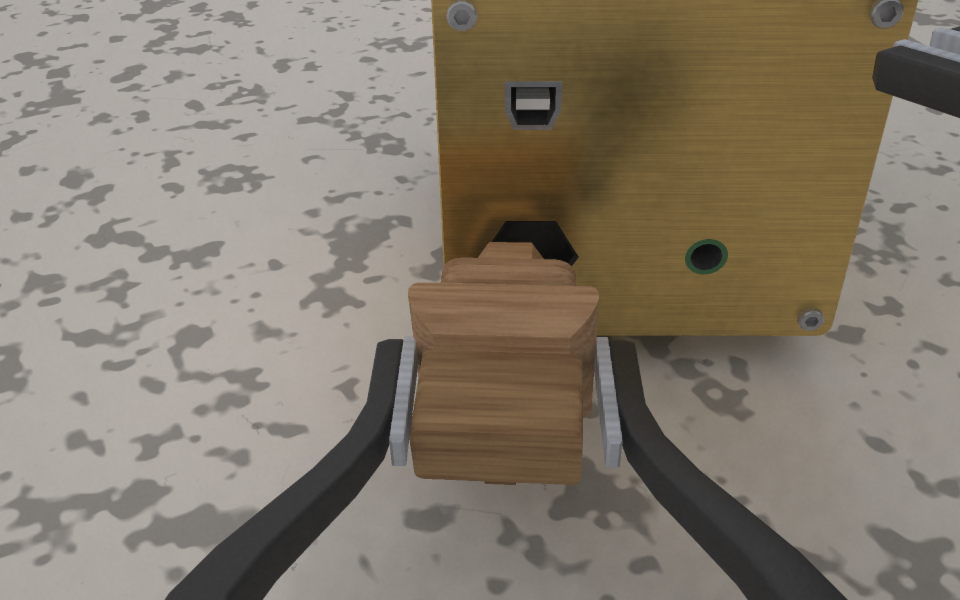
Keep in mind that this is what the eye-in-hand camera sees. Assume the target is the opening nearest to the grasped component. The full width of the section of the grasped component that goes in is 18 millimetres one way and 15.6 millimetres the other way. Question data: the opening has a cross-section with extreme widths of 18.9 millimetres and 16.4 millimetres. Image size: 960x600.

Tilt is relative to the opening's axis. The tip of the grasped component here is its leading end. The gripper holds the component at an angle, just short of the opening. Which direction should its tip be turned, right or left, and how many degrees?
Left, 3 degrees
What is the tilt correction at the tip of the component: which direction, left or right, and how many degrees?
Left, 3°
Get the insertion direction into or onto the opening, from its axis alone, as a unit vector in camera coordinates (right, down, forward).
[0.02, -0.59, 0.81]
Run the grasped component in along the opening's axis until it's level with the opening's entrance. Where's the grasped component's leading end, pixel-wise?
(511, 258)
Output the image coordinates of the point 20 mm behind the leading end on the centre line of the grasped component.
(505, 338)
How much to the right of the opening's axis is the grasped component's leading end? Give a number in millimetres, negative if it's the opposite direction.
-4.0
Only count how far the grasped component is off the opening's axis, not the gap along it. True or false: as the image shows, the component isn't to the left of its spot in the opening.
False
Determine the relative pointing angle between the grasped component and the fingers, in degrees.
8
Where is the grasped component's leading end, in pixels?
(511, 269)
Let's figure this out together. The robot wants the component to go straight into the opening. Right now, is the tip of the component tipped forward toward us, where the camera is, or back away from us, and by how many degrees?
Forward toward us, 7 degrees.
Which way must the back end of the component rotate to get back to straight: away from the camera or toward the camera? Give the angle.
Toward the camera, 7°
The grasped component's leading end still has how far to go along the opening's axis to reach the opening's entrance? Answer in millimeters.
4.3 mm
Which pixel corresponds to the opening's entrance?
(530, 256)
